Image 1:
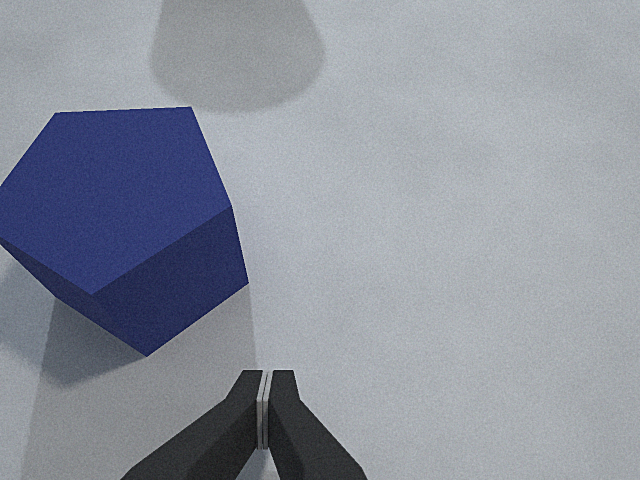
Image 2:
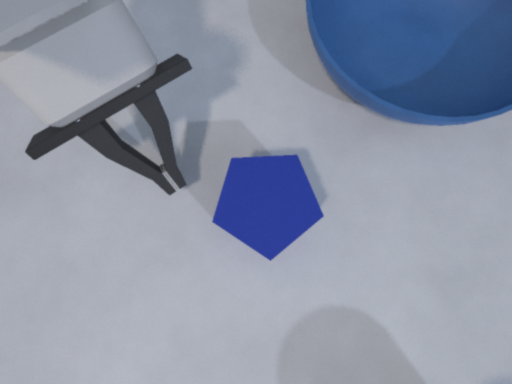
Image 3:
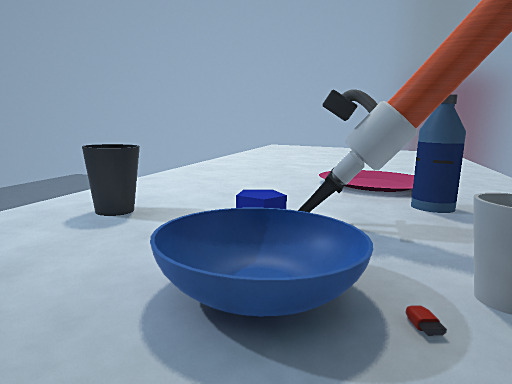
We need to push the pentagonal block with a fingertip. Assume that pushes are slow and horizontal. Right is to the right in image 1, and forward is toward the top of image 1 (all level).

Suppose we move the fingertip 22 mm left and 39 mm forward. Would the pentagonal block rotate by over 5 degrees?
Yes.
